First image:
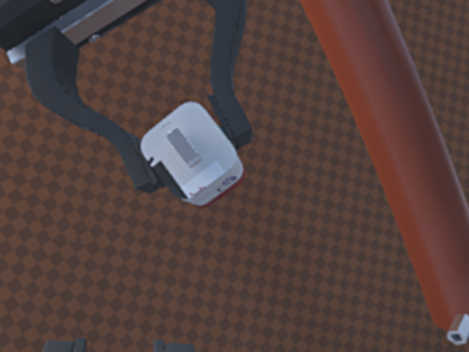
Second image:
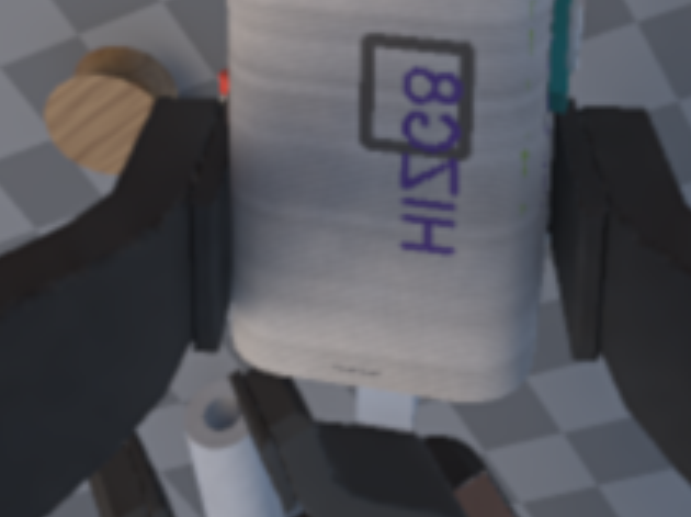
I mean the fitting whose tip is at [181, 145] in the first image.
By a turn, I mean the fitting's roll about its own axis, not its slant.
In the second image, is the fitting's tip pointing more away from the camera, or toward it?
away

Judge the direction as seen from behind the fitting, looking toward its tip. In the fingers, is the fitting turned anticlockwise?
no

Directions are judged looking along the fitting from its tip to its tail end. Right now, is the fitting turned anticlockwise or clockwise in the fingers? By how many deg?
anticlockwise, 11°
